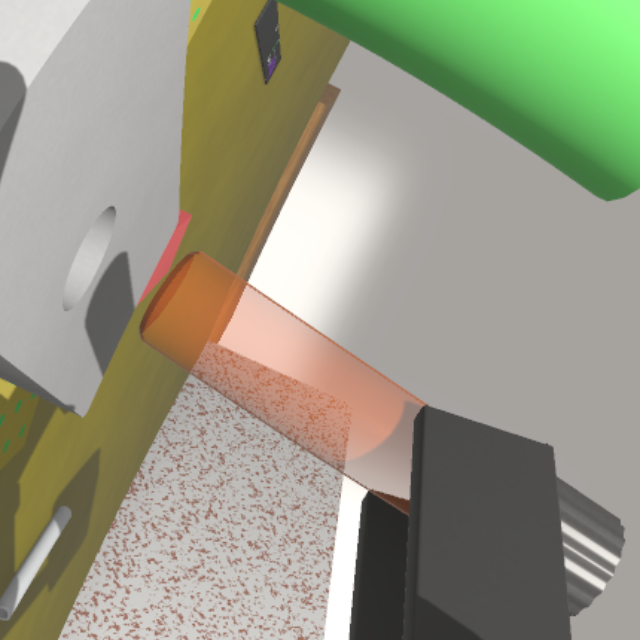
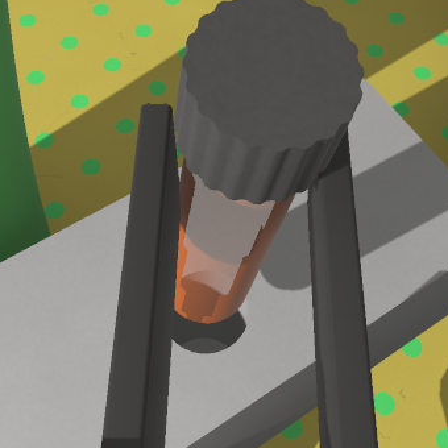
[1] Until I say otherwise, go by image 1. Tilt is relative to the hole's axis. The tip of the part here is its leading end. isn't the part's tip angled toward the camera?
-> no

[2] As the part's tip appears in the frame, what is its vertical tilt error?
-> Tip tilted up

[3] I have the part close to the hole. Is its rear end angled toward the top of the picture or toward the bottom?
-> Bottom
